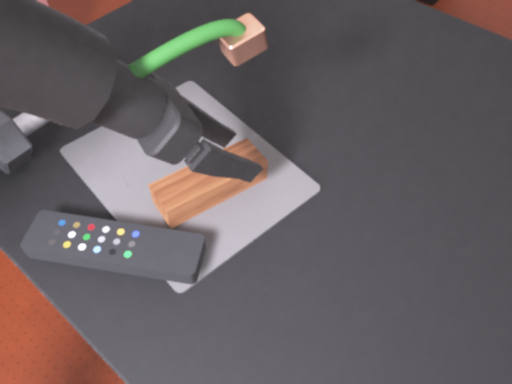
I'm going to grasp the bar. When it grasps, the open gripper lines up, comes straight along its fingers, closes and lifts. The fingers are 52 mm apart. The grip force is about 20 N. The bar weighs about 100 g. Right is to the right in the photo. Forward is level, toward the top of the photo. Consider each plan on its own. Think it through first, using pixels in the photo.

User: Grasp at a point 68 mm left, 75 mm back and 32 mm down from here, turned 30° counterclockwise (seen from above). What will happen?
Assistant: Open fingertips: (157, 219) and (197, 239)
Their height above the table: 7 mm
Way in: a finger hits the remote at (135, 226).
Answer: A finger hits the remote on the way in.

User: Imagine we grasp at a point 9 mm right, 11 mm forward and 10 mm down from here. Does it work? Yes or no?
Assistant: Open fingertips: (239, 140) and (261, 169)
Their height above the table: 29 mm
Way in: clear.
The fingers overlap it by 12 mm from their tips.
Width at the pads: 43 mm
Once gripped, the pads press on it about 5° from head-on.
Weight: about 100 g
Center of mass: (210, 181)
The pads can hold that.
Answer: Yes

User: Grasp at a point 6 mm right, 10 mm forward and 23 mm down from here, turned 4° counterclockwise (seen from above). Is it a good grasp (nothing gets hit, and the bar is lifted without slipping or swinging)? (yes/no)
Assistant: Open fingertips: (235, 148) and (260, 177)
Their height above the table: 16 mm
Way in: clear.
The fingers overlap it by 29 mm from their tips.
Width at the pads: 42 mm
Once gripped, the pads press on it head-on.
Weight: about 100 g
Center of mass: (210, 181)
The pads can hold that.
Answer: yes

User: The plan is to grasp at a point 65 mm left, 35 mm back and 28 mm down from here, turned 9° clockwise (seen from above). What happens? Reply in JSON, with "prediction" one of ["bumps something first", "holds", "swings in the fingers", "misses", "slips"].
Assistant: Open fingertips: (176, 179) and (189, 214)
Their height above the table: 11 mm
Way in: a finger hits the bar at (164, 209).
Answer: {"prediction": "bumps something first"}

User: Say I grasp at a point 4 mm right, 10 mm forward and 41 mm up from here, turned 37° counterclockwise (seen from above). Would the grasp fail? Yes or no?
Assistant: Open fingertips: (222, 115) and (267, 129)
Their height above the table: 80 mm
Way in: clear.
Between the pads: nothing. They close 65 mm to the side of it.
Answer: Yes
